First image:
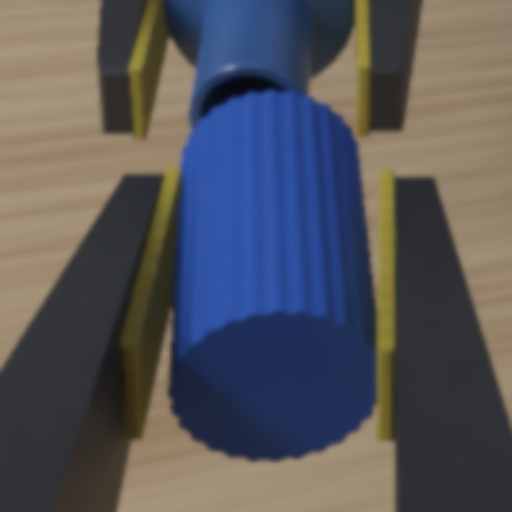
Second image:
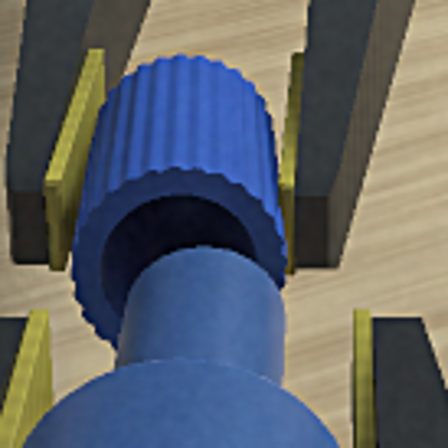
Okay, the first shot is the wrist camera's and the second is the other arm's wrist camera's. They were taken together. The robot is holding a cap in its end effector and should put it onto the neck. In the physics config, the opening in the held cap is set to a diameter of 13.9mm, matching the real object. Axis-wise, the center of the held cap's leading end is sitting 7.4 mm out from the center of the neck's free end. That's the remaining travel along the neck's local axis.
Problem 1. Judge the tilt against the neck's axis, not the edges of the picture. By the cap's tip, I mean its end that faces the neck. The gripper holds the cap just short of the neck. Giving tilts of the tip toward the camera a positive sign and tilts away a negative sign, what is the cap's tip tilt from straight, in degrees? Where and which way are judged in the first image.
+6°

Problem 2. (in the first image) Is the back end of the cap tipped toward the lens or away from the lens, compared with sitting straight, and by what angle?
Away from the lens, 6°

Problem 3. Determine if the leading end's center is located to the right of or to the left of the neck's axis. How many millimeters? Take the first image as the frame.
right, 3 mm

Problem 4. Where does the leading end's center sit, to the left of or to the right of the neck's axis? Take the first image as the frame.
right

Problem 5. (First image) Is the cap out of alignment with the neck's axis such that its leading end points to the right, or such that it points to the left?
left

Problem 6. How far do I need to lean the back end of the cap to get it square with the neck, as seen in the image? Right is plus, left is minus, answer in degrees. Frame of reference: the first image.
-5°

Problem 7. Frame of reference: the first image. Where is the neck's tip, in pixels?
(248, 116)

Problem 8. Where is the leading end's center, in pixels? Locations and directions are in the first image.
(270, 161)

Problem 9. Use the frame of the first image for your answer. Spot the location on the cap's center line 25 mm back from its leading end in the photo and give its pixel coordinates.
(276, 361)

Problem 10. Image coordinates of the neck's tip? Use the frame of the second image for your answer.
(205, 316)

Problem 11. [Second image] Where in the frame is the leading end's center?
(179, 268)

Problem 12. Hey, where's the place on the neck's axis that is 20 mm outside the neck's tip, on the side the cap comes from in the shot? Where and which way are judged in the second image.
(220, 189)

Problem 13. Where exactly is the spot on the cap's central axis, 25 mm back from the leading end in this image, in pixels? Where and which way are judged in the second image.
(183, 152)

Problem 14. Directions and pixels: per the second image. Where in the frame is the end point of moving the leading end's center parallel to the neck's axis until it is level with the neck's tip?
(171, 319)

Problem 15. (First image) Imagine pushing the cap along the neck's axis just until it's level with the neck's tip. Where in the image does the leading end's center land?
(274, 119)

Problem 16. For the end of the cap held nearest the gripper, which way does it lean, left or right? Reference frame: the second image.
left

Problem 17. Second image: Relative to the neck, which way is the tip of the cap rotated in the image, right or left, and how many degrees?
Right, 3 degrees

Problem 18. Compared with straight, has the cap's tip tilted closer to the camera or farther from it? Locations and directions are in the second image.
Closer to the camera.

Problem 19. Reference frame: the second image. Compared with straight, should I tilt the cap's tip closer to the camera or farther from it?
Farther from the camera.
